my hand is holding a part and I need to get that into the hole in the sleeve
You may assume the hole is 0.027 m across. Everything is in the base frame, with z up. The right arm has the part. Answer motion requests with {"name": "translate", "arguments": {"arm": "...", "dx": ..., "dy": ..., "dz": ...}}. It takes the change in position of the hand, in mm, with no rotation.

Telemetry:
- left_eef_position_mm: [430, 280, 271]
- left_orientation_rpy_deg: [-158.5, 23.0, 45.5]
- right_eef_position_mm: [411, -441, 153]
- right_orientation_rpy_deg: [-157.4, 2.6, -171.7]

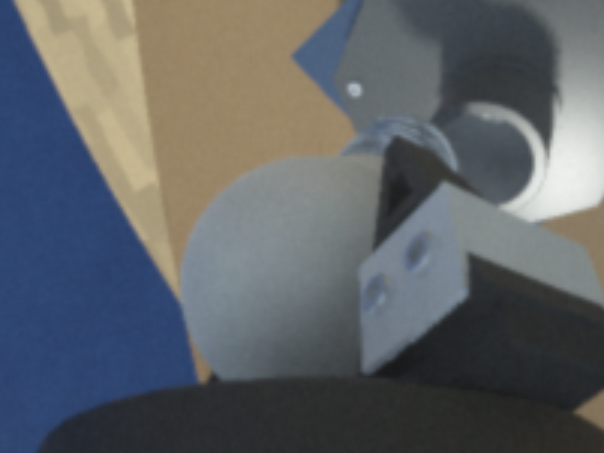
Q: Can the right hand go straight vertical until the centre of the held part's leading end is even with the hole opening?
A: {"name": "translate", "arguments": {"arm": "right", "dx": 0, "dy": 0, "dz": -15}}
